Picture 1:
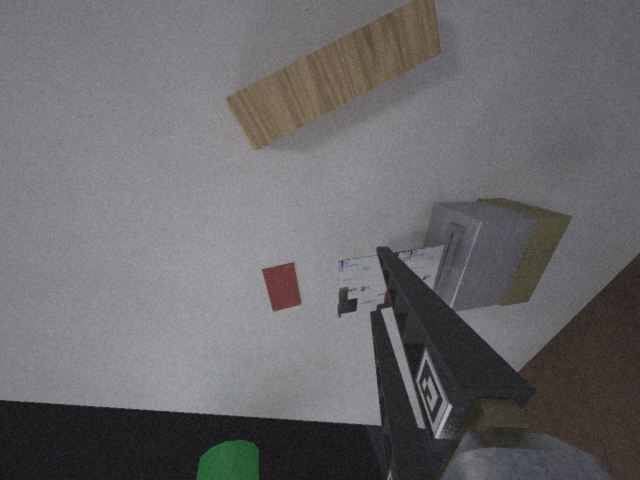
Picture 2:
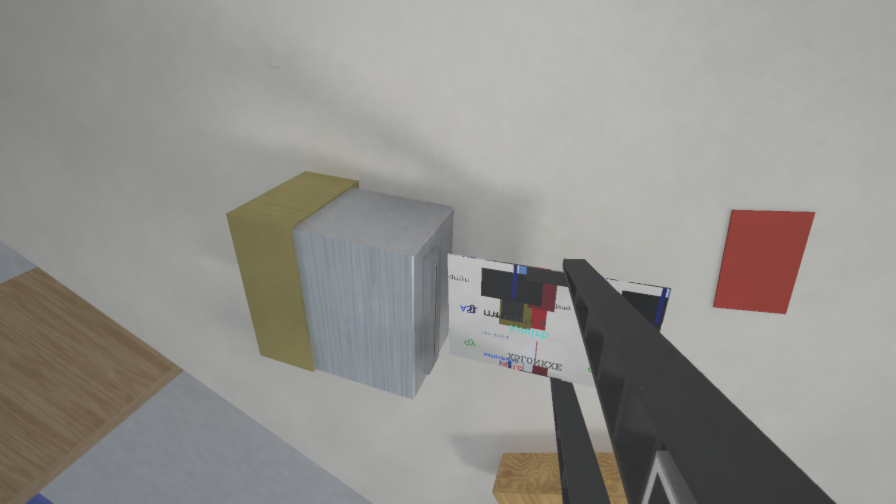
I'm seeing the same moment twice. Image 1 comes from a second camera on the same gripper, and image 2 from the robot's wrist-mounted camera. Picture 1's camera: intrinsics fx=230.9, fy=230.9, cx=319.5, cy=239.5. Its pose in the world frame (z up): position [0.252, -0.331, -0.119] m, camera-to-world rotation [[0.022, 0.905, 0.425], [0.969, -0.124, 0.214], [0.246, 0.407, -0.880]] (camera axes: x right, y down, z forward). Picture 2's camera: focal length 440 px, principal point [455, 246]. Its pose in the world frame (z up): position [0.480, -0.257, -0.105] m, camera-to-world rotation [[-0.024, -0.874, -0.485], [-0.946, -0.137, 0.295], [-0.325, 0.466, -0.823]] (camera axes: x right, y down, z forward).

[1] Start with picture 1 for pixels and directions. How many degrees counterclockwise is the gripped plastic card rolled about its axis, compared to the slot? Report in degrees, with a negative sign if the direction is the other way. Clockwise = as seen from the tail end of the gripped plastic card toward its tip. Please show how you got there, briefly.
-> Across its tip, its midline runs from [430, 297] to [443, 246]
Matched to the slot, that would run from [430, 298] to [442, 246]
So it's rolled about 2° clockwise
Answer: -2
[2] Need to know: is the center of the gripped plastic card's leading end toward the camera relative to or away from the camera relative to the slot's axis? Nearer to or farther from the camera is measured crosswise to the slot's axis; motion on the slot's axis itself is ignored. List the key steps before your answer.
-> Picture 1: tip at [436, 273], slot at [443, 262]
Picture 2: tip at [448, 307], slot at [435, 314]
Let g be the gap along the axis, d the offset away from picture 1's camera, and s the offset downward in picture 1
s ≈ 8.8 mm
In picture 1 it looks 7.0 mm out along the axis: 0.75 g + 0.67 d - 0.02 s = 7.0
In picture 2 it looks -4.6 mm across the axis (down is positive): -0.97 d - 0.24 s = -4.6
Solving: g = 7.3 mm, d = 2.6 mm
Answer: Away
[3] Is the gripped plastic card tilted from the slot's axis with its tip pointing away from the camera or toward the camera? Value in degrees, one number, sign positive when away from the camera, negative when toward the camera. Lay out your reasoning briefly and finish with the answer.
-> Tip at [436, 273]
50 mm back along its center line: [381, 283]
If it were straight, that would be at [382, 279]
The difference has a component of 1.1 px away from the camera
At about 0.62 px/mm, that's 1.1 / 0.62 = 1.8 mm
Its tail end leans asin(1.8 / 50) = 2° that way, so its tip points toward the camera
Answer: -2
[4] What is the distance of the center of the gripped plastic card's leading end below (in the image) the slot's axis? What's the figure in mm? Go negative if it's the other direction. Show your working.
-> Tip at [436, 273], slot at [443, 262]
Gap along the axis ≈ 7.3 mm
Pushed straight in, it lands at [443, 272]
Its miss has a component of 10.7 px down in the image
Scale that way ≈ 1.21 px/mm
Offset = 10.7 / 1.21 = 8.8 mm
Answer: 8.8
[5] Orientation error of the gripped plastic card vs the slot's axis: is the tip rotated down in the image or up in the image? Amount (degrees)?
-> Up, 3°
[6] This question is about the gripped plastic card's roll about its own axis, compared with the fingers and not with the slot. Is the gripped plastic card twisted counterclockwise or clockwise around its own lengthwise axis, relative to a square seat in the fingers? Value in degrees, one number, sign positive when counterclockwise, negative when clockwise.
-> 0
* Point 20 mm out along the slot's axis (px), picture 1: [423, 264]
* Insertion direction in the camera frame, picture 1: [0.97, -0.06, 0.24]
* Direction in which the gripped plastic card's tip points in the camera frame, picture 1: [0.97, -0.12, 0.22]
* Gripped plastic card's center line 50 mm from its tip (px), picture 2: [562, 329]
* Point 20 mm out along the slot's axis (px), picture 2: [476, 325]
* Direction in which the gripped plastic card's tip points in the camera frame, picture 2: [-0.94, -0.14, 0.30]
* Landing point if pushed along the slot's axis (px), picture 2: [433, 303]
